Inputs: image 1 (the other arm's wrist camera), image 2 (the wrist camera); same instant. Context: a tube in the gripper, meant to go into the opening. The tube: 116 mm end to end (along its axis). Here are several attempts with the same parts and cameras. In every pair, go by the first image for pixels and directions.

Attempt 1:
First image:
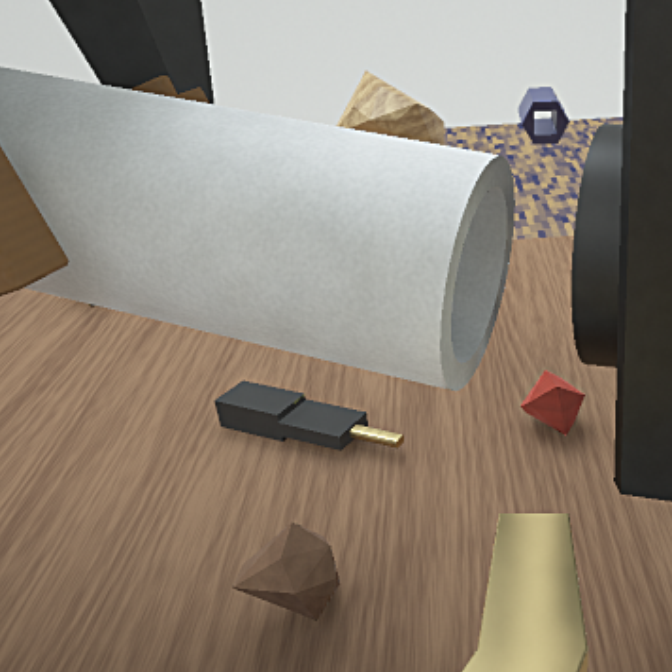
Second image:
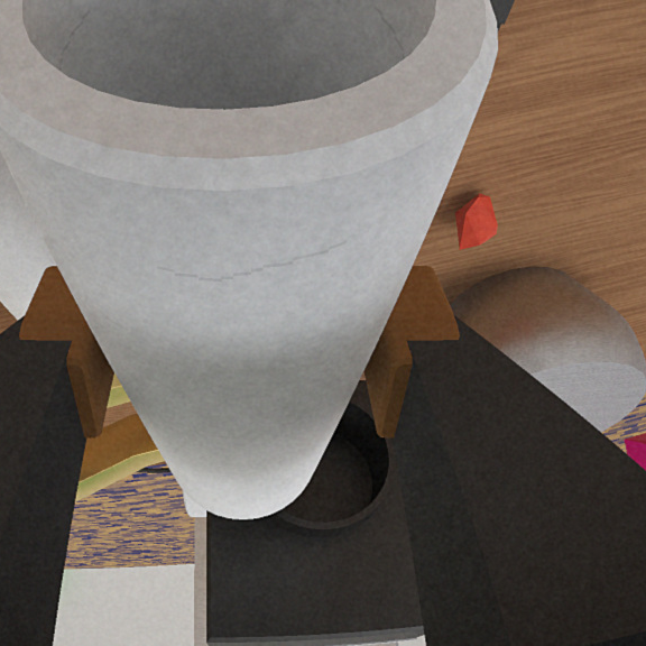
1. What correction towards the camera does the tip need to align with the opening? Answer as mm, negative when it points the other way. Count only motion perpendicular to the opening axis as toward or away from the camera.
-19.0
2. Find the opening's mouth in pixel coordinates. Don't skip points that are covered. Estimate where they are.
(597, 246)
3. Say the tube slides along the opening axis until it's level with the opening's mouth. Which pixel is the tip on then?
(569, 282)

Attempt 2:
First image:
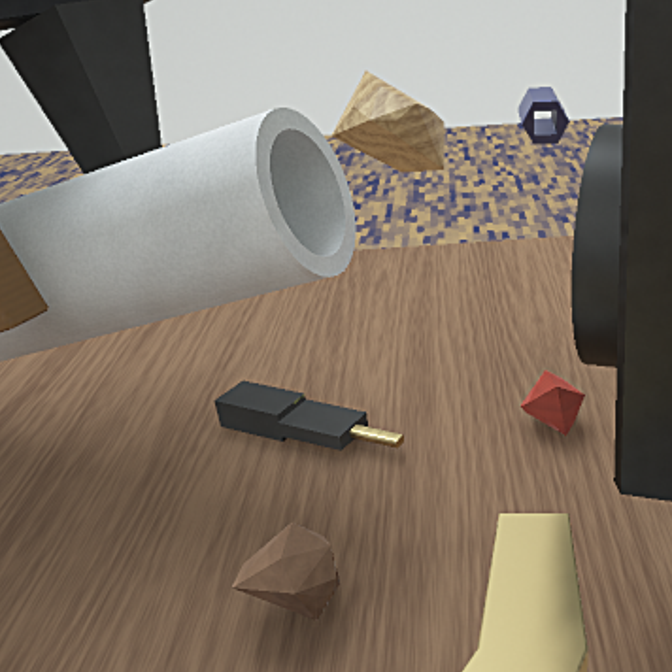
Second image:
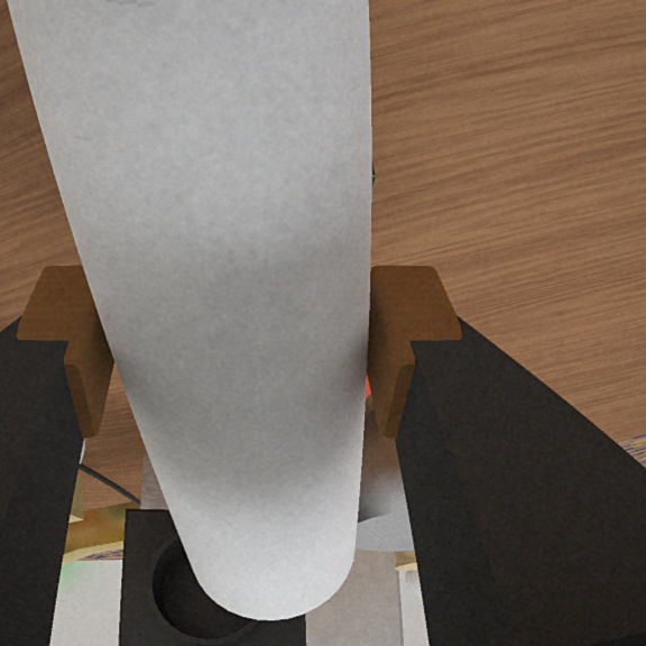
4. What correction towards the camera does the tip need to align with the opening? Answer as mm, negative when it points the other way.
17.0
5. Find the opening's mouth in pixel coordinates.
(597, 246)
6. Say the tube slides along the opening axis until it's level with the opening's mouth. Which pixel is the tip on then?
(617, 208)
